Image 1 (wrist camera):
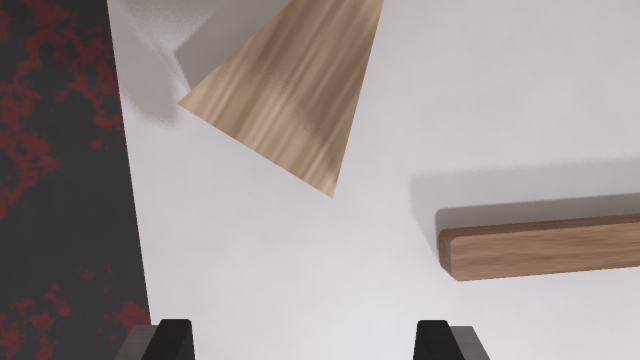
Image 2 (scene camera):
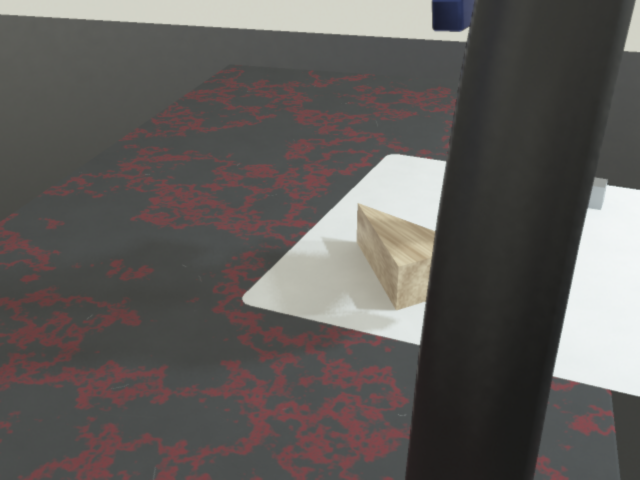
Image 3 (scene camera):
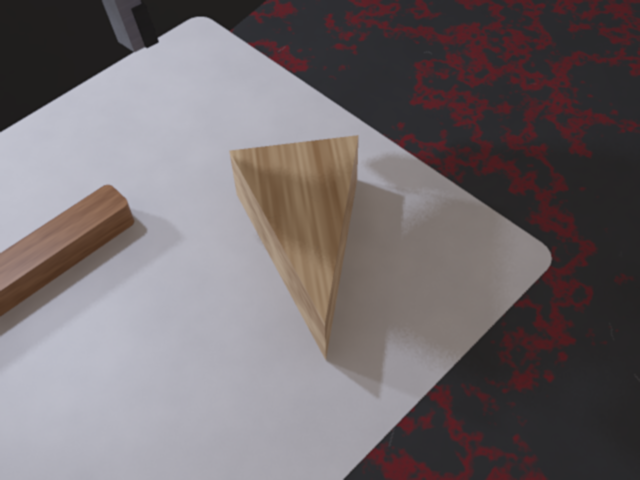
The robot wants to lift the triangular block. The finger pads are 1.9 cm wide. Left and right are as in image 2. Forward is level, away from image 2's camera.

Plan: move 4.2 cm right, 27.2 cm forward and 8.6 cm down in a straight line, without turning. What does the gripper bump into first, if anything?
Nothing
